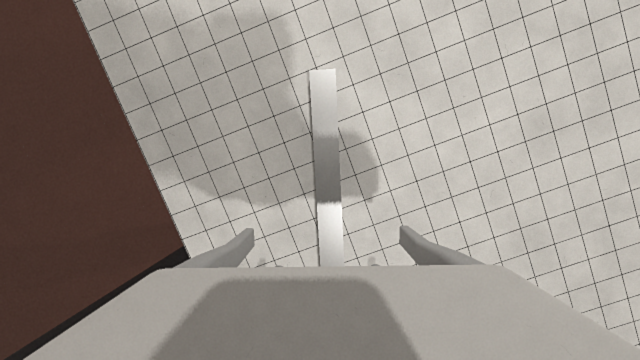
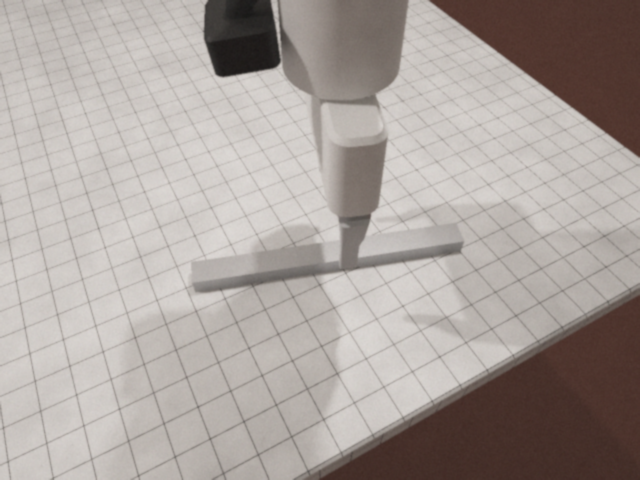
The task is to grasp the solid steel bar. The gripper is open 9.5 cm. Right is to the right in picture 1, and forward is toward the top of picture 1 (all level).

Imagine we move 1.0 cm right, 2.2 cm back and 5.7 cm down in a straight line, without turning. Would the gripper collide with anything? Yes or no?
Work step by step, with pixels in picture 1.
Path of the gripper's tip: (326, 236) to (336, 237)
Height above the table: 7.0 cm to 1.3 cm
Nothing is in the way.
Answer: No
